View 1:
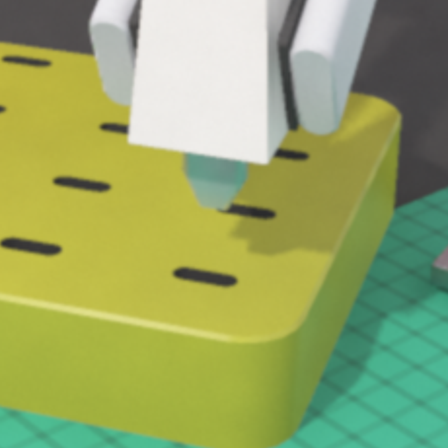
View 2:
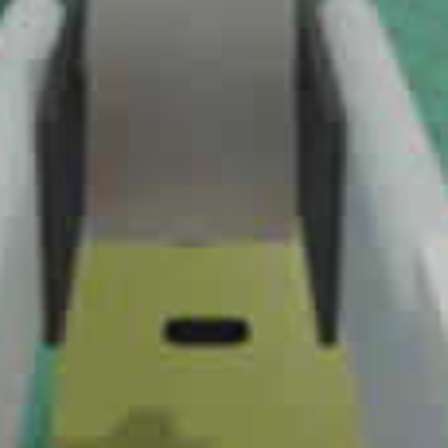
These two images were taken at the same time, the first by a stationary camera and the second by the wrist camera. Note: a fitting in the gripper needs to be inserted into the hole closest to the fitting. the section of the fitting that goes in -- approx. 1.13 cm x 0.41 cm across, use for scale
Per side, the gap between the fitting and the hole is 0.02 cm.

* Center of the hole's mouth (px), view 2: x=206, y=331
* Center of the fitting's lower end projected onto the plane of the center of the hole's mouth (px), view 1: x=211, y=287
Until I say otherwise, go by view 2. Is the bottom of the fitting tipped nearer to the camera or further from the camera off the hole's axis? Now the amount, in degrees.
0 deg
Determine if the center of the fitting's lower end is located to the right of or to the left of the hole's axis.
Left
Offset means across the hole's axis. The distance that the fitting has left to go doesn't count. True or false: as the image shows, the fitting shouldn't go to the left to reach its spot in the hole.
True
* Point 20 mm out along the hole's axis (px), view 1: x=208, y=172
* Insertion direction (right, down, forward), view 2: [0.00, 0.65, 0.76]
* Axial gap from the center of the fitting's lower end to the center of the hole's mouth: 15.5 mm
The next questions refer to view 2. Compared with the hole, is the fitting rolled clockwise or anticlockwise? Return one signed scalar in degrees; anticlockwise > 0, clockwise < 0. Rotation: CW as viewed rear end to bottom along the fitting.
0
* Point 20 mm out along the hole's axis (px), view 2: x=207, y=239
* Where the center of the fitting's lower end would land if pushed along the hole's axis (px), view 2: x=190, y=311
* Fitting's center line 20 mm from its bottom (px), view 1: x=217, y=96
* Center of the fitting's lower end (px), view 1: x=213, y=206
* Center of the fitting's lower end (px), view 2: x=191, y=240
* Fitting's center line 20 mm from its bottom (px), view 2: x=191, y=133
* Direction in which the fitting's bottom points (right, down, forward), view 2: [0.00, 0.65, 0.76]
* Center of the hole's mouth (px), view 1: x=205, y=276
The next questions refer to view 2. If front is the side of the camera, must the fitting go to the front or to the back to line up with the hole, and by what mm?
To the front, 3.0 mm.
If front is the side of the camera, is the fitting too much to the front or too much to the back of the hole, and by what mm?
Too much to the back, 3.0 mm.
